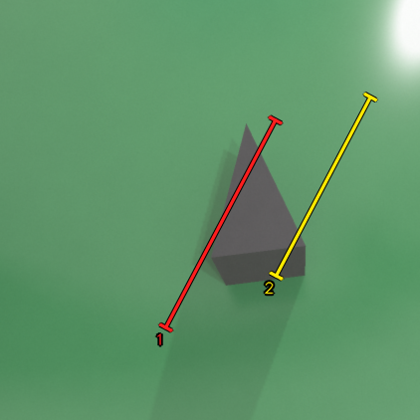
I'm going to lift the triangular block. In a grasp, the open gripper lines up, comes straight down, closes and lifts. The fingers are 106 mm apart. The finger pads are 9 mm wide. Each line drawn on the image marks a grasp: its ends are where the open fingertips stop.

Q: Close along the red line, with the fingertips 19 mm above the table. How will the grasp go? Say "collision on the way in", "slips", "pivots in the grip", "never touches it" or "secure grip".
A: secure grip
